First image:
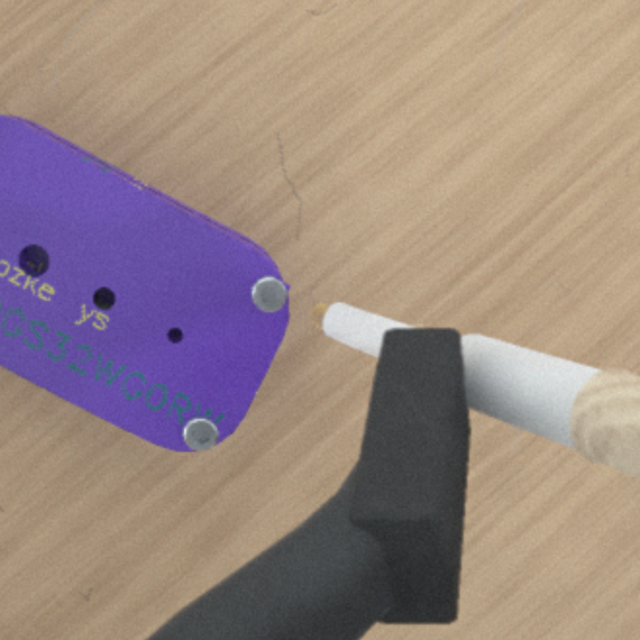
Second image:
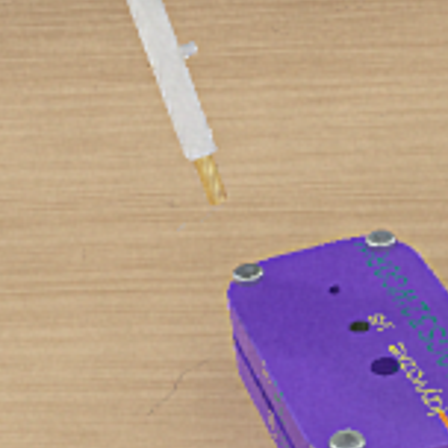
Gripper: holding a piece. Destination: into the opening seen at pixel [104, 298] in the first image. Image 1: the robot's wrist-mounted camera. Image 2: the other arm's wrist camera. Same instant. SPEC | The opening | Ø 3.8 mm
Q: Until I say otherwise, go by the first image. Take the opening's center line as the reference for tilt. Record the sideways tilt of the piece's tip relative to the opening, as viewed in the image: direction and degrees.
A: Left, 21°

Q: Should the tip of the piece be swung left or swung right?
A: It should be swung right.

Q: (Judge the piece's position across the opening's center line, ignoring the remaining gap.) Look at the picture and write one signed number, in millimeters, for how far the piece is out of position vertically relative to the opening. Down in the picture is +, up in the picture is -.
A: +0.8 mm

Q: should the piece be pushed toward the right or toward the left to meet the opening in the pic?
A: toward the left
